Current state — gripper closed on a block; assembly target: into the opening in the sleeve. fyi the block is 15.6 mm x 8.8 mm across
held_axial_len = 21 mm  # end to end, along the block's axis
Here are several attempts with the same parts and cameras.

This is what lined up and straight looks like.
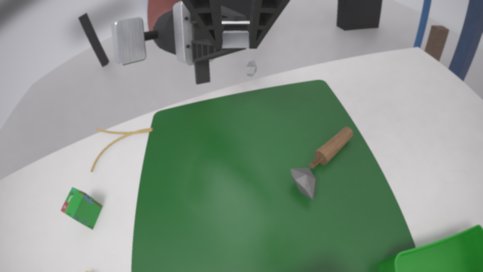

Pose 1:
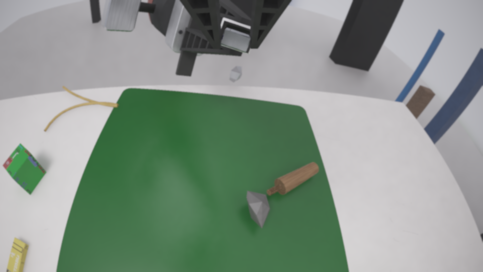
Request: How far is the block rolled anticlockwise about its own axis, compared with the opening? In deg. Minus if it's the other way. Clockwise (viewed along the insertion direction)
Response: 0
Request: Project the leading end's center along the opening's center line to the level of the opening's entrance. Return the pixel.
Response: (235, 36)

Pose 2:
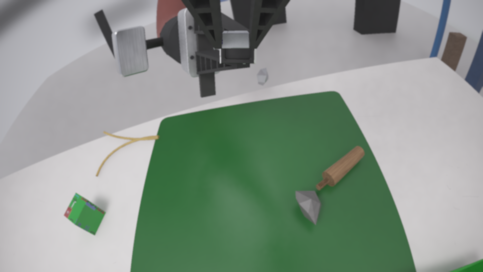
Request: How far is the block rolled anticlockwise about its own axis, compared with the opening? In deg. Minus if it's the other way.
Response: 0
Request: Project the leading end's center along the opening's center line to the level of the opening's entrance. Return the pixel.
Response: (236, 36)

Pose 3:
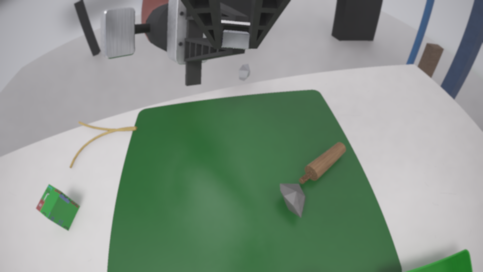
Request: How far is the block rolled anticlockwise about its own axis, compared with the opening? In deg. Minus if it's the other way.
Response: 0
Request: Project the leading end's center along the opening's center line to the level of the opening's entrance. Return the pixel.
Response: (235, 36)

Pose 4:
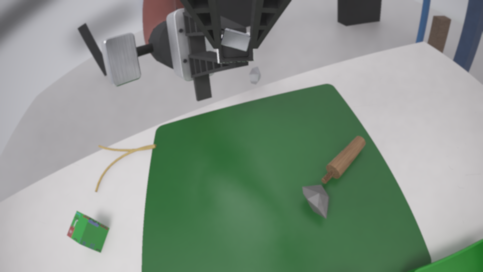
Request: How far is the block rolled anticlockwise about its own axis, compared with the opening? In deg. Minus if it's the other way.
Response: -20
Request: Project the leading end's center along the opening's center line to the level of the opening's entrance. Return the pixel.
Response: (235, 37)

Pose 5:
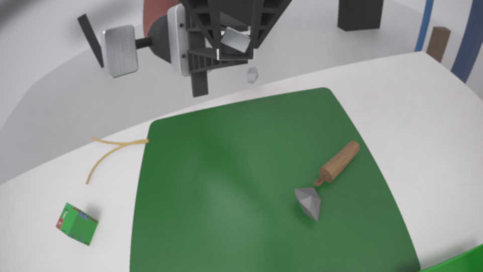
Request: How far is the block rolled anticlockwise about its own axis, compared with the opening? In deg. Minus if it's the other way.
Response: -26
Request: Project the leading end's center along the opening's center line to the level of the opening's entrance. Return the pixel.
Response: (235, 37)

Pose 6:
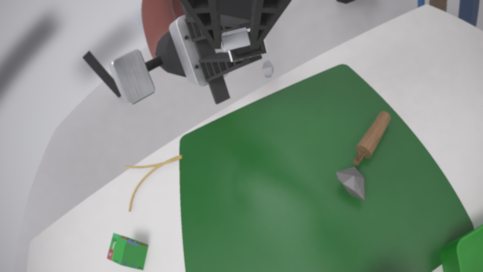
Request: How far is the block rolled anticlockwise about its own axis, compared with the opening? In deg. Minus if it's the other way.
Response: -1
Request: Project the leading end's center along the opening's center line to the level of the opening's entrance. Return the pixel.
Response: (235, 36)

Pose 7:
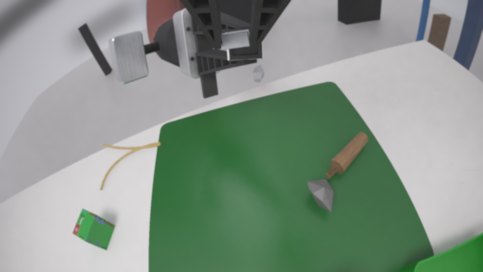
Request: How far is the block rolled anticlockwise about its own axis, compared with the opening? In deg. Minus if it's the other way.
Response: +5
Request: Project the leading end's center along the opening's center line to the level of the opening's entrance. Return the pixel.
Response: (237, 36)
